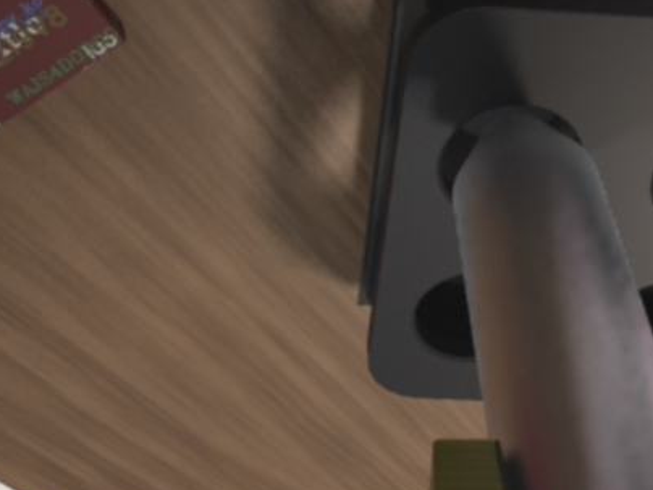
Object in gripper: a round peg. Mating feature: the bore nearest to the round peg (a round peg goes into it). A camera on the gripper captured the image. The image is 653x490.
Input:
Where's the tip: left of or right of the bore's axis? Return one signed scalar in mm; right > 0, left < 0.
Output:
+2.1
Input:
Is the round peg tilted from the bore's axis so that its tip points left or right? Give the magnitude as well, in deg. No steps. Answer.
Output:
0°
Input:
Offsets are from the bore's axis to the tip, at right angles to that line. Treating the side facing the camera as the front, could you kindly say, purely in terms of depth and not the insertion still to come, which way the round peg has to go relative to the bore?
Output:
Toward the back
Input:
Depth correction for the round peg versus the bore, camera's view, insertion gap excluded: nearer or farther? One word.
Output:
farther
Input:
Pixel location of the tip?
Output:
(513, 140)
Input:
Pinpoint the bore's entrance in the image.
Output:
(509, 166)
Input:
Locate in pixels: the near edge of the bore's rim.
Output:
(496, 110)
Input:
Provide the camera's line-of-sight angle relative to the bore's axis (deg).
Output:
38°
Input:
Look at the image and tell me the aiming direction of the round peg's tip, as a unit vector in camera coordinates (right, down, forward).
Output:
[0.00, -0.66, 0.75]
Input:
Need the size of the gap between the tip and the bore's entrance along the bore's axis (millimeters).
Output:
3.0 mm
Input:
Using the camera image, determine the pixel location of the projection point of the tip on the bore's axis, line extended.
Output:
(511, 173)
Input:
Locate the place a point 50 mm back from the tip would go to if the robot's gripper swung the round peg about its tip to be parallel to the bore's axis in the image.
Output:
(550, 295)
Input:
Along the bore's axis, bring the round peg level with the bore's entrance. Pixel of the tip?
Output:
(511, 133)
